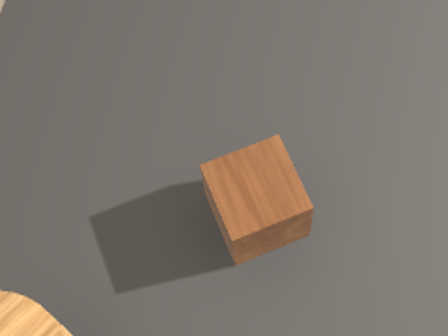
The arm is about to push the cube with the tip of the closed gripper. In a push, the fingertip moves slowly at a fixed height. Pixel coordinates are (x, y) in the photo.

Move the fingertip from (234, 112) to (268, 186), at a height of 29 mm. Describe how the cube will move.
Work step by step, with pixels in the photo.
In the photo, it goes mostly down.
The center of mass is at (256, 201). Projected to the push's height, it's at (256, 194).
The push's line passes right of the center of mass.
Pushing down, right of the center of mass, turns it clockwise.
Answer: It slides, and turns clockwise by about 25° (seen from above).
